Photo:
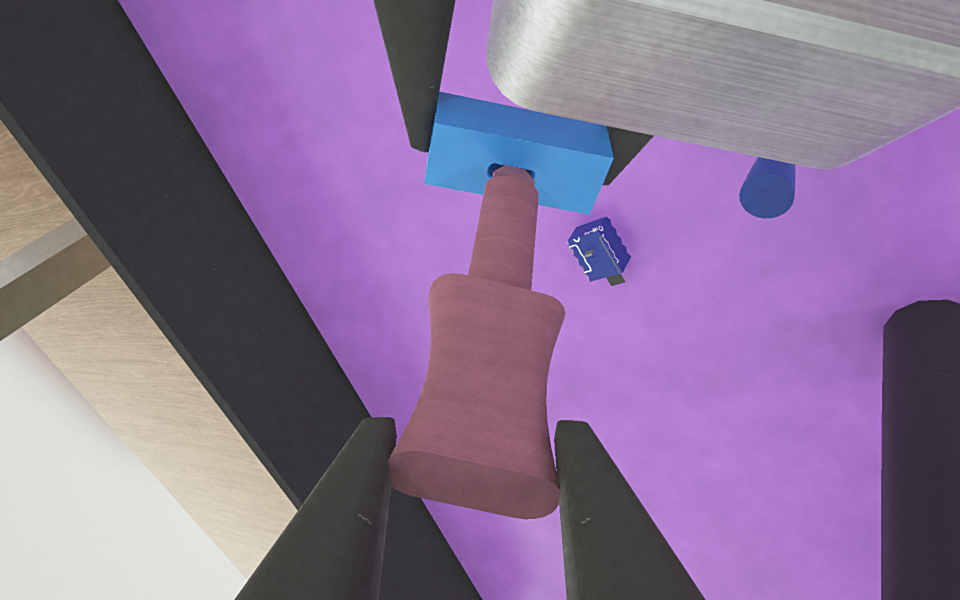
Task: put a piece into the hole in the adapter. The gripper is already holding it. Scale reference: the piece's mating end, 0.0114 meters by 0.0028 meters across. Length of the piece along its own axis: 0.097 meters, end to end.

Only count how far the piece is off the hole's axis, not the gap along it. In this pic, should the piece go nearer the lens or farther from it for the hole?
Farther
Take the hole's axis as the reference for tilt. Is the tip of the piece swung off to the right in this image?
Yes.
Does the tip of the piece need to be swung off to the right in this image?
No.
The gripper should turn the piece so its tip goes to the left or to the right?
So the tip goes to the left.
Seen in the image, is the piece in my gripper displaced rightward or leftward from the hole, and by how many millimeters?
Rightward, 0.9 mm
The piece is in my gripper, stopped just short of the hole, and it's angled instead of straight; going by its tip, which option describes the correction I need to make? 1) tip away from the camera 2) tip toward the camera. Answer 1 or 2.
2
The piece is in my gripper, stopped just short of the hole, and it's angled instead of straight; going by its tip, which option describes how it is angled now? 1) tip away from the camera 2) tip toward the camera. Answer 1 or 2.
1
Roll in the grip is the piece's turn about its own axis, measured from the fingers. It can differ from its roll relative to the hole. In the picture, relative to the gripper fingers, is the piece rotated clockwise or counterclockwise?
It's rotated clockwise.
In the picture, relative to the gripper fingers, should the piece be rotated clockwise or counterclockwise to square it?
It should be rotated counterclockwise.
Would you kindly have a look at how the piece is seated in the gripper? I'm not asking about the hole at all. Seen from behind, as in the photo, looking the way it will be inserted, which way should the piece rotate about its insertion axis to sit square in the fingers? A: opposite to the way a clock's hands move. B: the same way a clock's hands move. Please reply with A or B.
A
